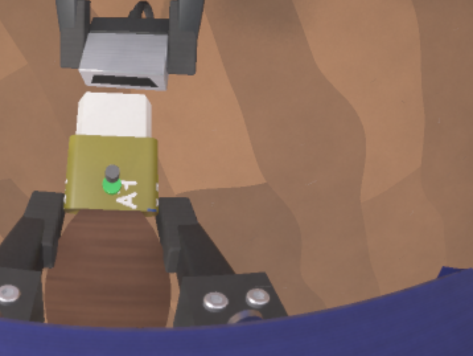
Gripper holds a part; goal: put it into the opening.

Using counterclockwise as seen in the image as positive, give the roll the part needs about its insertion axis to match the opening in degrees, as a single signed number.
12
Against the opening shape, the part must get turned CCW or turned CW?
CCW
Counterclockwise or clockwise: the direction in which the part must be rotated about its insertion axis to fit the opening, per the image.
counterclockwise
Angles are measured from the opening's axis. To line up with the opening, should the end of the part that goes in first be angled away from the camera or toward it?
toward
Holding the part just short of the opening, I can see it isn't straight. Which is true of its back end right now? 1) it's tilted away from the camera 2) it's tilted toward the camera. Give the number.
2
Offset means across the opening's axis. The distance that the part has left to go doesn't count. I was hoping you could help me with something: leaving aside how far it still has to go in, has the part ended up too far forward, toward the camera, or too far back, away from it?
forward
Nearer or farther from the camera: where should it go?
farther
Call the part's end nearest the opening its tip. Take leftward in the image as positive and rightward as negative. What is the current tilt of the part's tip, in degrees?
8°
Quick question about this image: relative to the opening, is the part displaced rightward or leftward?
It's displaced leftward.
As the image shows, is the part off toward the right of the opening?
No
